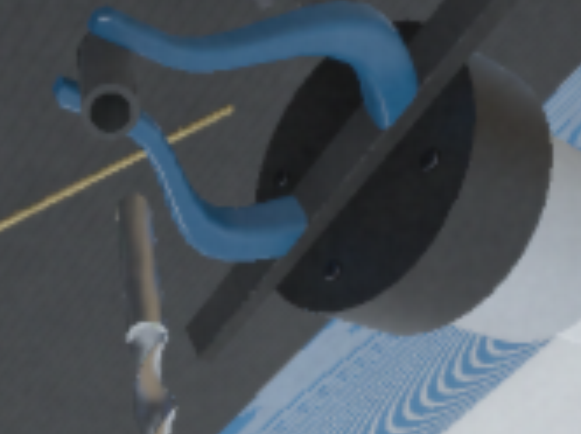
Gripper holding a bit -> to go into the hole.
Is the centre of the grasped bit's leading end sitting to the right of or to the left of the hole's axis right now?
Right

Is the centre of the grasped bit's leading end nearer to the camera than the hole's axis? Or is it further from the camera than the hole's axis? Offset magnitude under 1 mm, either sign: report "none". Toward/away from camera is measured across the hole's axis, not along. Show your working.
Leading end at (133, 208), hole at (110, 112)
Gap along the axis ≈ 25.8 mm
Pushed straight in, it lands at (123, 132)
Its miss has a component of 21.5 px further from the camera
Scale that way ≈ 4.91 px/mm
Offset = 21.5 / 4.91 = 4.4 mm
Answer: Further
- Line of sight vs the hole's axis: 28°
